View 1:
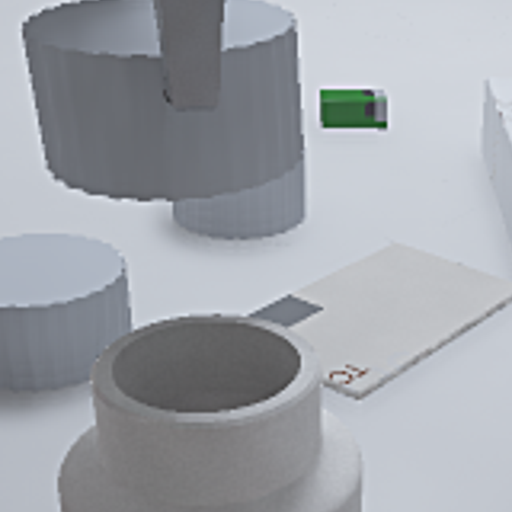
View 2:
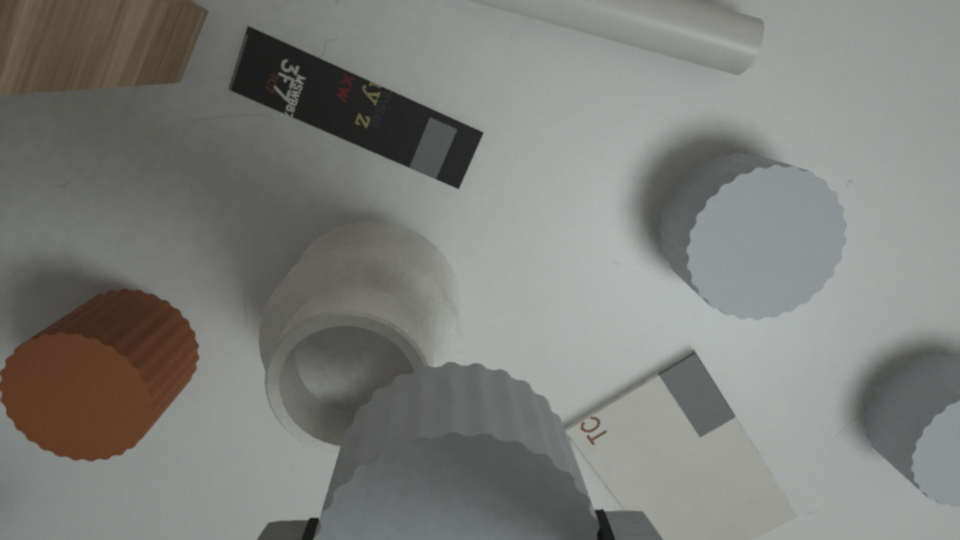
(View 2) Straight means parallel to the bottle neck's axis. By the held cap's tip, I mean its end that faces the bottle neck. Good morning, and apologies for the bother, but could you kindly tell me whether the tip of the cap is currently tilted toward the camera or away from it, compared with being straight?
Away

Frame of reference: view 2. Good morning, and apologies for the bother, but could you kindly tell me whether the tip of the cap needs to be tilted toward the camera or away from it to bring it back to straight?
Toward

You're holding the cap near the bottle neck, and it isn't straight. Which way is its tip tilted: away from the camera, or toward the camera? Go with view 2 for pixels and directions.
away

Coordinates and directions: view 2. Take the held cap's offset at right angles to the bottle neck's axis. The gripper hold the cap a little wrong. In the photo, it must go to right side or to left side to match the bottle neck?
Left side
